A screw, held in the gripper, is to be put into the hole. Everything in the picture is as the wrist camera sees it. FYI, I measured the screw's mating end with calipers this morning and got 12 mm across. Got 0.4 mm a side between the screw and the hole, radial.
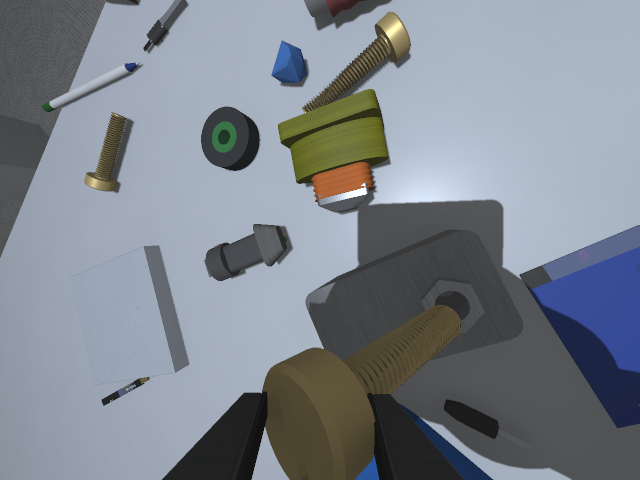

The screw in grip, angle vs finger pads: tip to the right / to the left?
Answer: right

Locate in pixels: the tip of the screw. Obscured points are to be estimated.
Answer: (444, 320)

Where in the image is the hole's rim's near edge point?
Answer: (446, 291)

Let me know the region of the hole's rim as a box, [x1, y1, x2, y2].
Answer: [434, 290, 469, 322]

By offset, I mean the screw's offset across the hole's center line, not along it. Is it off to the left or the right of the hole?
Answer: left

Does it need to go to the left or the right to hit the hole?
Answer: right

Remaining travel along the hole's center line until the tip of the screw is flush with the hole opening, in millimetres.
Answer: 15 mm

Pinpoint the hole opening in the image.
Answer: (452, 306)

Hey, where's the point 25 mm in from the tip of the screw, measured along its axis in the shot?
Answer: (410, 345)

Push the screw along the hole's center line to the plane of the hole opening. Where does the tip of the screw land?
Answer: (441, 308)

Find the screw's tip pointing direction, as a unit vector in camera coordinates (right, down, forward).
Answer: [0.72, -0.07, 0.69]

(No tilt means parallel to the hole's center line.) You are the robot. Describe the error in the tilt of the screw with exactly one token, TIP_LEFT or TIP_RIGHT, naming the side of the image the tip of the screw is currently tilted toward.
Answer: TIP_RIGHT

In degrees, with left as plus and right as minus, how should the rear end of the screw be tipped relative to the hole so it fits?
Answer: -25°

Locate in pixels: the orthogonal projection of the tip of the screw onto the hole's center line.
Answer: (456, 318)
